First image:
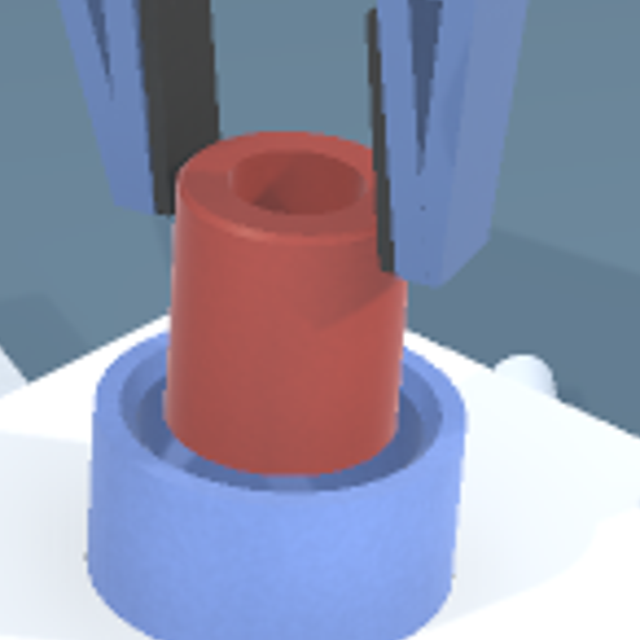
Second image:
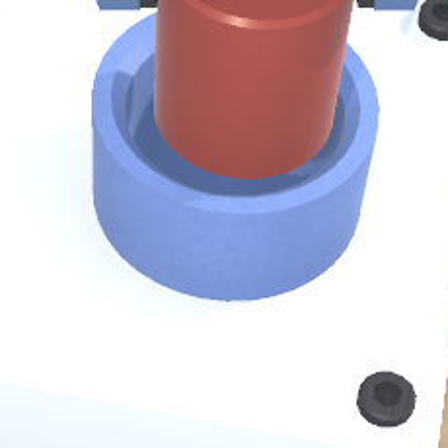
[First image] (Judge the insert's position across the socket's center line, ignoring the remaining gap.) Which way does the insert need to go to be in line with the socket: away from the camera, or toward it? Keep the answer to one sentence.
It needs to go away from the camera.

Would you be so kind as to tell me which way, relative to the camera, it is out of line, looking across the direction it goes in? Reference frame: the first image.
Toward the camera
